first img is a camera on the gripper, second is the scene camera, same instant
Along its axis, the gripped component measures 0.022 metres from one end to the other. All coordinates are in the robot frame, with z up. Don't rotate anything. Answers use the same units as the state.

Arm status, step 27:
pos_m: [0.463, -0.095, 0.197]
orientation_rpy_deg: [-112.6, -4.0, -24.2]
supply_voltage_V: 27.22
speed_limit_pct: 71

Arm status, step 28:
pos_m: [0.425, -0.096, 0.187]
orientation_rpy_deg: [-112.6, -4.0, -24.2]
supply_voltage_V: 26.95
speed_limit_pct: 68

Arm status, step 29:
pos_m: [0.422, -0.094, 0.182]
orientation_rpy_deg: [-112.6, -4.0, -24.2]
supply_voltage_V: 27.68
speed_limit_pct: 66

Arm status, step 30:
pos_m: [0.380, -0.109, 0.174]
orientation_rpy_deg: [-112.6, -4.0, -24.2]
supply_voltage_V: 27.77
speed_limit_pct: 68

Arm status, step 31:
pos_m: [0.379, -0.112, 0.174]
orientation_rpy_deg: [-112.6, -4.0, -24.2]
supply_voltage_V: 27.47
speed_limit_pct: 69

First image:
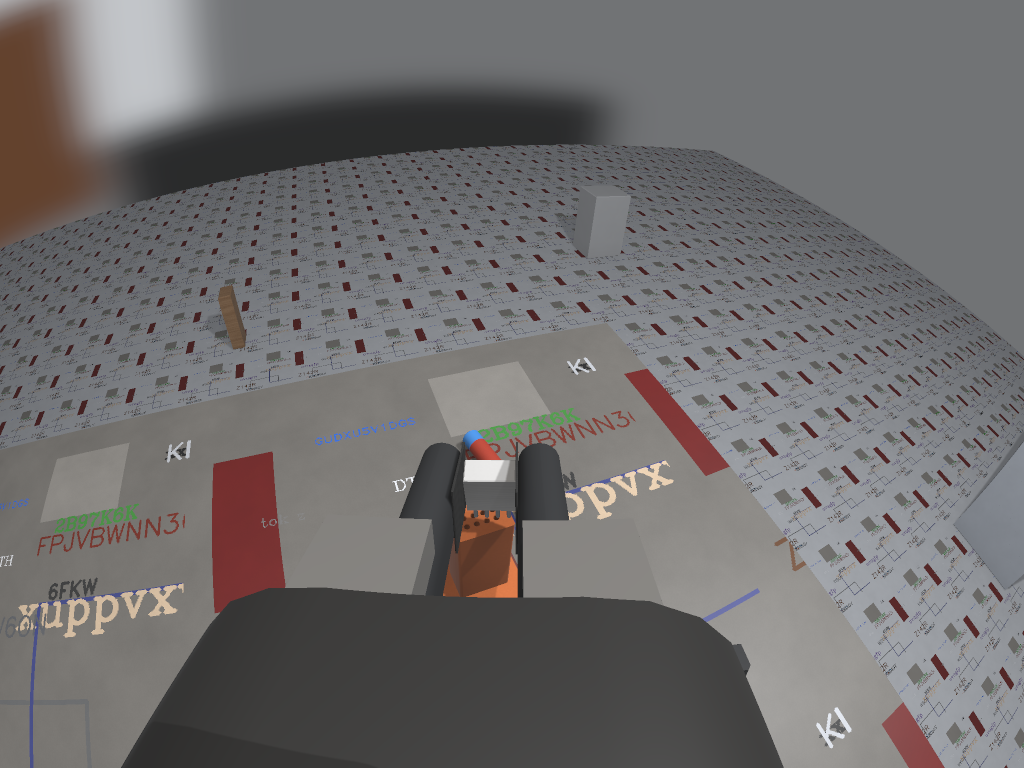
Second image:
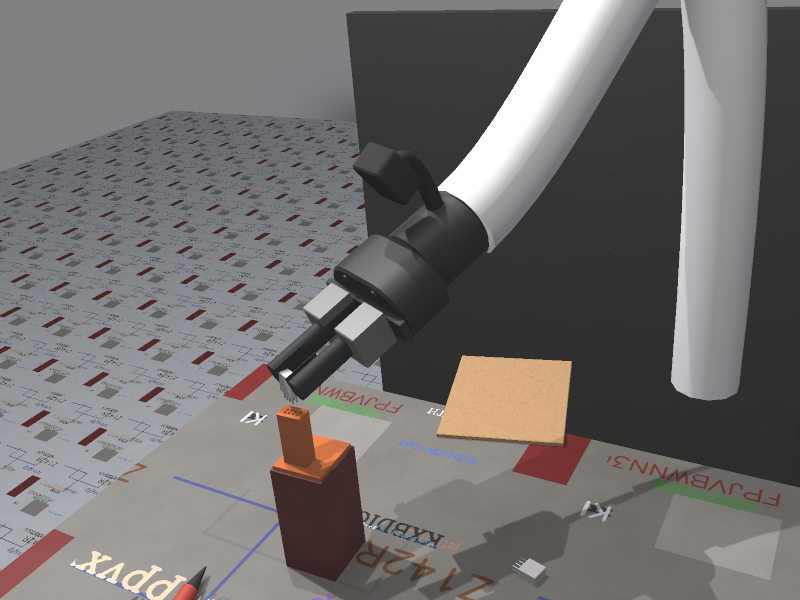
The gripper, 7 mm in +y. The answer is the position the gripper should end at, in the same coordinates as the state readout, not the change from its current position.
[0.379, -0.105, 0.174]
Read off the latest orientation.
[-112.6, -4.0, -24.2]
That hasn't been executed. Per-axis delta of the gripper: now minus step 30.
[-0.001, -0.003, 0.000]
